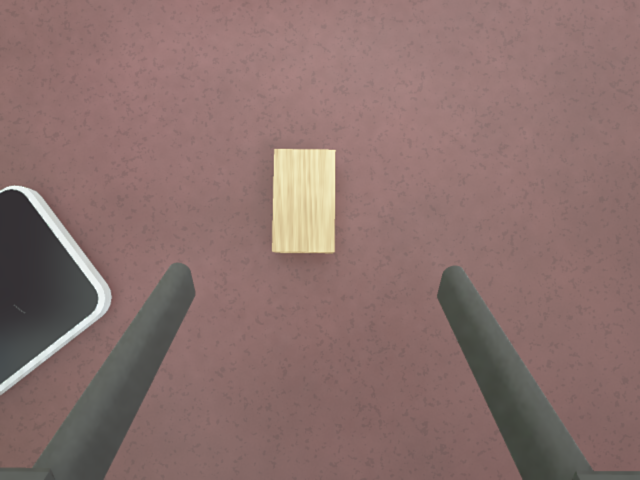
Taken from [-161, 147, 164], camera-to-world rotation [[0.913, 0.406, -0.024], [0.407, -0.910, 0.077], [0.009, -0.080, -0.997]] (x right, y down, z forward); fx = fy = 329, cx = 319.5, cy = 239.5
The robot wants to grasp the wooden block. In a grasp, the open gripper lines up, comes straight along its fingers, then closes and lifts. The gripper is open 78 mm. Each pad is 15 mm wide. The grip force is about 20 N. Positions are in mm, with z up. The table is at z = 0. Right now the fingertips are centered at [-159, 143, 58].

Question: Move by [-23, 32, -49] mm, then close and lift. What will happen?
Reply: It's held firmly, and lifts cleanly.
